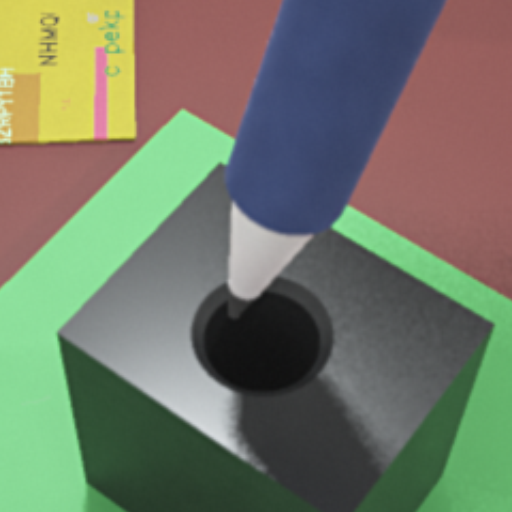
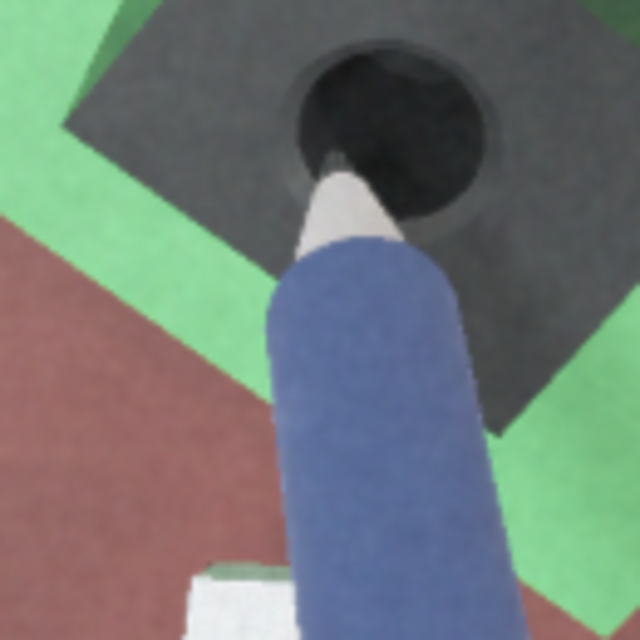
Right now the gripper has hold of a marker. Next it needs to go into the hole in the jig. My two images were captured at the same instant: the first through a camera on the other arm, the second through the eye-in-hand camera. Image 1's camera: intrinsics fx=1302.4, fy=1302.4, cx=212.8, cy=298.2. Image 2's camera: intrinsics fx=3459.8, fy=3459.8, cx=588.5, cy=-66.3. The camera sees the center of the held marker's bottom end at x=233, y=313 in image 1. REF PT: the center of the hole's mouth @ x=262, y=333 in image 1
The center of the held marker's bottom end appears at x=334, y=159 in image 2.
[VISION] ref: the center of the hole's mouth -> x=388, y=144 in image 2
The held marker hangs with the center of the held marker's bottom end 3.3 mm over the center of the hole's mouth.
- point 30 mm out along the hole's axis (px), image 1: x=273, y=150
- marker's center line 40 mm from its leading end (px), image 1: x=345, y=41
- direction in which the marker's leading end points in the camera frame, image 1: [-0.20, 0.53, 0.82]
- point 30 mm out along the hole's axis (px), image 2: x=325, y=374
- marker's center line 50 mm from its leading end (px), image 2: x=404, y=587
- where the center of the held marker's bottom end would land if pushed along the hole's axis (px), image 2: x=341, y=136
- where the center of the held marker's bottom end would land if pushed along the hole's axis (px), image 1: x=232, y=330

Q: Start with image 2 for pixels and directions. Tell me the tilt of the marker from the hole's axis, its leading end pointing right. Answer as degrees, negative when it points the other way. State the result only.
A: -11

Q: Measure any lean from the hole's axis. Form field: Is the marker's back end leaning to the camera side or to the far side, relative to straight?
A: The back end leans 3° to the camera side.

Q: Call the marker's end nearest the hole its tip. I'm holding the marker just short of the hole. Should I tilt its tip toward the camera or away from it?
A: Toward the camera.

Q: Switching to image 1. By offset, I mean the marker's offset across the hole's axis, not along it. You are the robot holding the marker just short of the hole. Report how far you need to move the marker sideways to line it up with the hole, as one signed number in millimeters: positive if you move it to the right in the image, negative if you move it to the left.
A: +3.1 mm
